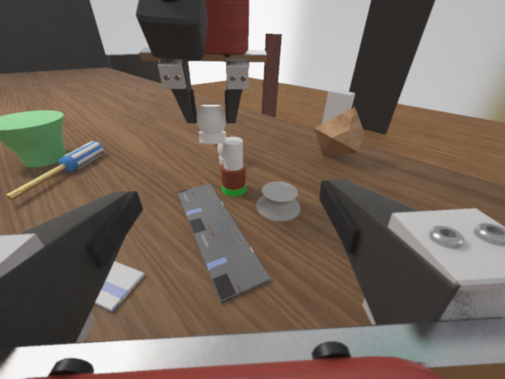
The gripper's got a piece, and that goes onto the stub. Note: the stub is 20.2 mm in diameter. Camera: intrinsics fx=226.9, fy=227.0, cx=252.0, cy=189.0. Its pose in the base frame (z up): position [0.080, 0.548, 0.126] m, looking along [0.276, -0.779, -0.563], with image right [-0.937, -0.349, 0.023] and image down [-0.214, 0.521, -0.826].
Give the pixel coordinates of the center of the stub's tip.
(232, 140)

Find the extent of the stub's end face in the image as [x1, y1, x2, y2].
[222, 137, 242, 144]

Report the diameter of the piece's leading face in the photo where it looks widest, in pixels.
26 px

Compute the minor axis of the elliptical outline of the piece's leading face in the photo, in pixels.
5 px

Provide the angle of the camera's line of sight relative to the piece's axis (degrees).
79°

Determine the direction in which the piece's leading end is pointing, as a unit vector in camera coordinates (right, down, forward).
[-0.01, 0.92, 0.40]

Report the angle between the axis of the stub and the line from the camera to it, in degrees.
68°

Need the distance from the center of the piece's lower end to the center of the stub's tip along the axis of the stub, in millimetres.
2 mm

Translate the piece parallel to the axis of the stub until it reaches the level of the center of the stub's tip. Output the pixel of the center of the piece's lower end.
(213, 143)

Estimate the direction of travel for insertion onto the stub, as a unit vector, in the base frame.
[0.00, 0.00, -1.00]

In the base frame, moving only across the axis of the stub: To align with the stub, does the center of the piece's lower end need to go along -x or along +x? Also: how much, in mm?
-x, 14 mm

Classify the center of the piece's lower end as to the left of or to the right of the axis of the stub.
Left

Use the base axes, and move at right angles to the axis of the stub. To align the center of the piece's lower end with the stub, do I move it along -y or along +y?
-y

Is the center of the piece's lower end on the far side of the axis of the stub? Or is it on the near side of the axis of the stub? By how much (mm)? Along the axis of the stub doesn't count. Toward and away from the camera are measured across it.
Unclear from this view: somewhere between 13 mm to the near side and 1 mm to the near side. A closer look or another angle would help.

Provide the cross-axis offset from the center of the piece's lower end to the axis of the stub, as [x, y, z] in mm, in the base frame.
[-14.2, -14.8, 0.0]

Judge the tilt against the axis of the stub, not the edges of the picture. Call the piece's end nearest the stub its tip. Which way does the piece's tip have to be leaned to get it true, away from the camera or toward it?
Away

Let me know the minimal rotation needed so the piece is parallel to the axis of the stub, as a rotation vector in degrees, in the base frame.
[-10, -4, 0]
